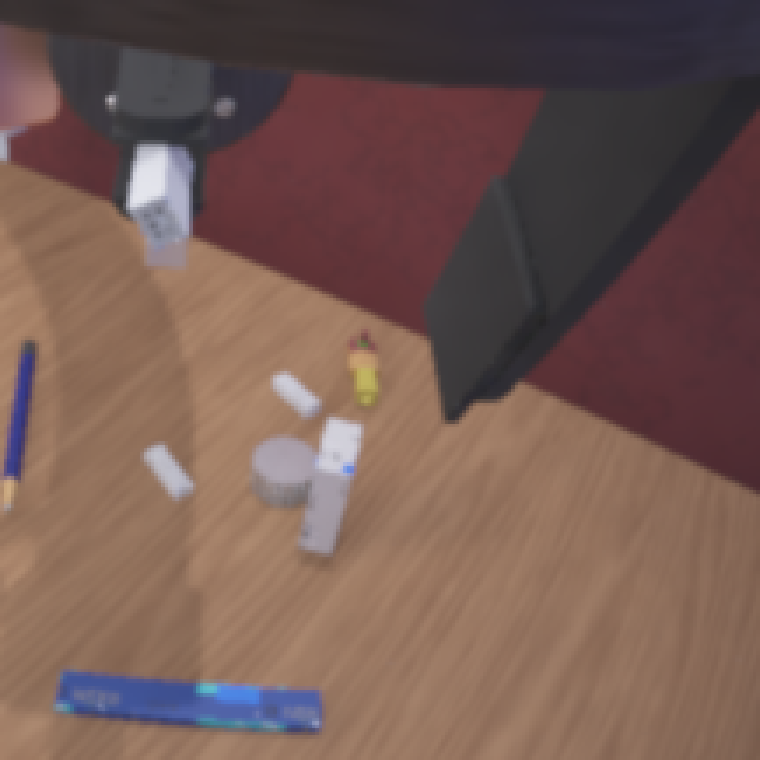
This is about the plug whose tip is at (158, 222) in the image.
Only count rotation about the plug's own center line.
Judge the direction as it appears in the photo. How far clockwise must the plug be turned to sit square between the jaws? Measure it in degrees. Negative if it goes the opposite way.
29

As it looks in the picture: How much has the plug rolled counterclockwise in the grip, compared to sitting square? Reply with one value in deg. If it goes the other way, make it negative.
29
